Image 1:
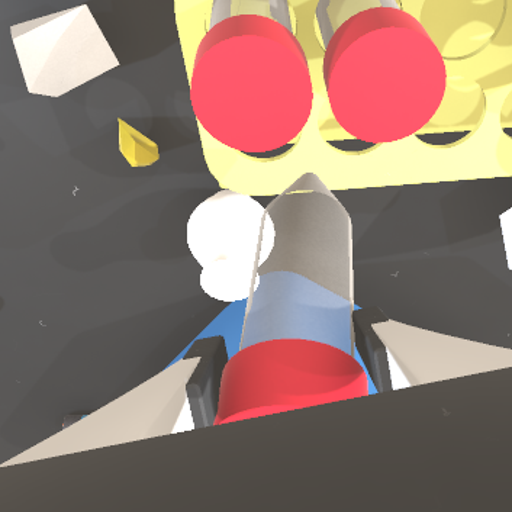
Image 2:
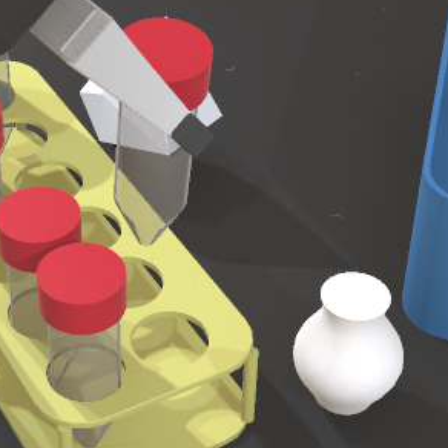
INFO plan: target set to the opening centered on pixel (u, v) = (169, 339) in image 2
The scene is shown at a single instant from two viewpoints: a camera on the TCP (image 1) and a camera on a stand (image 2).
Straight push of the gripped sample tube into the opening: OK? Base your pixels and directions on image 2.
No. Swing the gripped sample tube's back end 4° left and 6° farther from the camera, pivoting on its tip. Move the gripped sample tube 8.4 mm right and 10.9 mm closer to the camera. Then push it straight in.
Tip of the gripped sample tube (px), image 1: (309, 181)
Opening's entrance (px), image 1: (262, 127)
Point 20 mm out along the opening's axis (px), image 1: (264, 156)
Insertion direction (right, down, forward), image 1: [-0.12, -0.70, 0.71]
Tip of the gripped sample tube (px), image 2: (146, 239)
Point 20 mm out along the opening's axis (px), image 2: (169, 300)
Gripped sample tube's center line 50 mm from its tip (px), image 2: (155, 138)
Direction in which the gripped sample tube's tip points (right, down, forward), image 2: [0.01, 0.67, 0.74]
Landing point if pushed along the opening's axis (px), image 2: (146, 317)
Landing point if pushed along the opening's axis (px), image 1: (300, 119)
